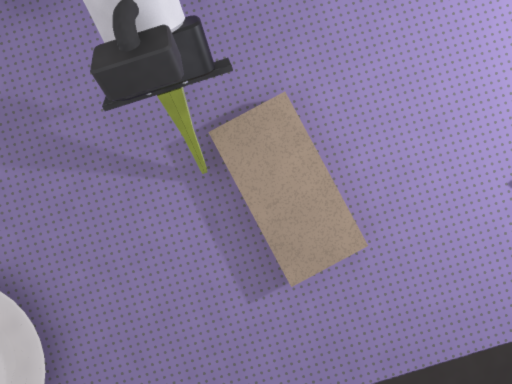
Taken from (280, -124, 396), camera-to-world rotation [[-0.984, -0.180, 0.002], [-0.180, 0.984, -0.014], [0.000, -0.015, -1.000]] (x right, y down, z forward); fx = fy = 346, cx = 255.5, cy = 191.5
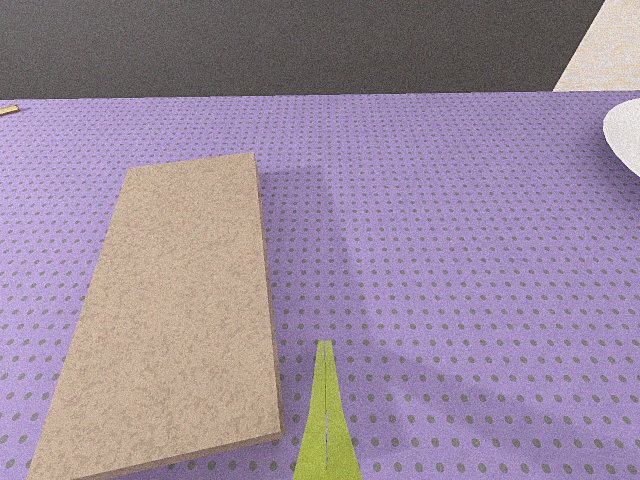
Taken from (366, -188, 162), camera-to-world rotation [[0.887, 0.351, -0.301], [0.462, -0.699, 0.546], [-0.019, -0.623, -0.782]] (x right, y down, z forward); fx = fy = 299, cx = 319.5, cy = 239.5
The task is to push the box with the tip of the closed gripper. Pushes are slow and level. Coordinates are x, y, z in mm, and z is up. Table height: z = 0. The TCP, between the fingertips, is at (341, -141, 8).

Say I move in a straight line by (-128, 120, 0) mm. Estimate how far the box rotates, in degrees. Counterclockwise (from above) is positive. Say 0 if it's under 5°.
0

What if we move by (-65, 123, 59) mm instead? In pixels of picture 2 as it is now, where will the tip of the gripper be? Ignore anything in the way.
(320, 99)

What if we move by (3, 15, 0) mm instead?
(342, 324)

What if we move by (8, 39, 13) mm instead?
(370, 281)

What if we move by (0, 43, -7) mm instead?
(356, 286)

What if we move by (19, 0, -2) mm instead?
(358, 365)

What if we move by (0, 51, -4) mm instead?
(362, 274)

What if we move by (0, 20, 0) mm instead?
(341, 313)
